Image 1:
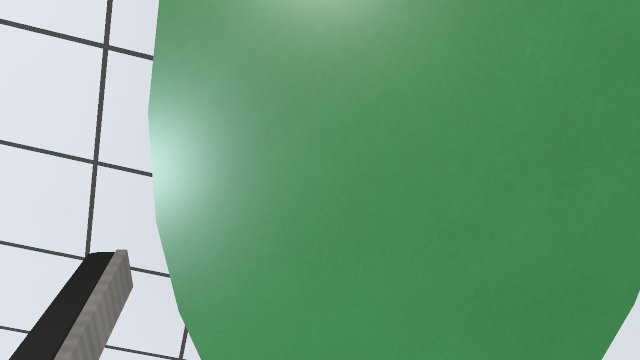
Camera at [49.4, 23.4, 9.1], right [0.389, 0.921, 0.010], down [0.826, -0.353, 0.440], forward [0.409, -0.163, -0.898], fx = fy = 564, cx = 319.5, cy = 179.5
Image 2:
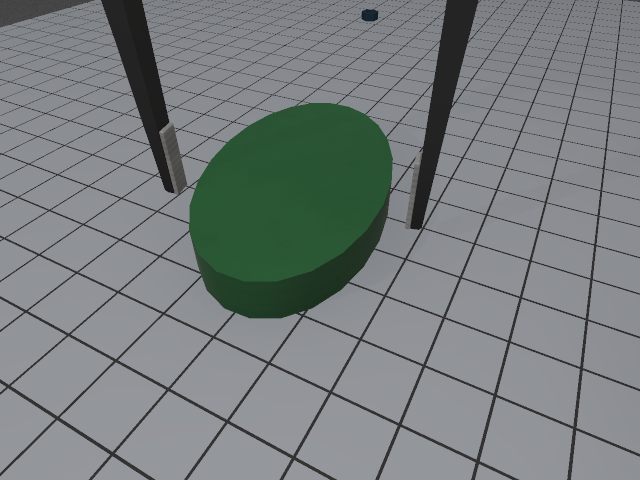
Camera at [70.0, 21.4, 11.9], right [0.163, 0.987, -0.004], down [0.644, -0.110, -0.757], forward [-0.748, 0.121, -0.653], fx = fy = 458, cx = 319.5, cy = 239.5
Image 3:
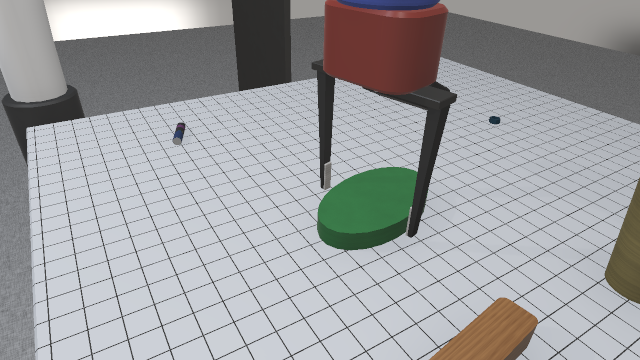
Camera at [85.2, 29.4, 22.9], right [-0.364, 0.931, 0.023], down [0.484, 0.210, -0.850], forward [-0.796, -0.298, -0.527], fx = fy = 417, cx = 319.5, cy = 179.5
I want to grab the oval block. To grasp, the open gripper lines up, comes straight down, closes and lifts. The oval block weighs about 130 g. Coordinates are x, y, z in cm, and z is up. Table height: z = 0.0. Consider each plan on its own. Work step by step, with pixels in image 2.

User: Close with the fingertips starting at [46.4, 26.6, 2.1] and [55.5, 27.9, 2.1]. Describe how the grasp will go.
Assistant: Open fingertips: [343, 85] and [425, 175]
Their height above the table: 2.1 cm
Way in: clear.
Between the pads: nothing. They close 0.3 cm short of it.
Answer: The fingers miss it, and close on air.

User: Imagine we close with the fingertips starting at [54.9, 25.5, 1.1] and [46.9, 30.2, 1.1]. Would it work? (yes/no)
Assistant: Open fingertips: [360, 192] and [409, 102]
Their height above the table: 1.1 cm
Way in: a finger hits the oval block at [352, 178].
Answer: no

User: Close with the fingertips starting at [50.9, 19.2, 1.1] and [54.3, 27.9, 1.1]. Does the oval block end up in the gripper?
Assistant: Open fingertips: [207, 157] and [411, 179]
Their height above the table: 1.1 cm
Way in: clear.
The fingers overlap it by 0.7 cm from their tips.
Width at the pads: 7.5 cm
Once gripped, the pads press on it about 5° from head-on.
Weight: about 130 g
Center of mass: [299, 187], 1.3 cm horizontally from the middle of where it's gripped
The pads can hold that.
Answer: Yes
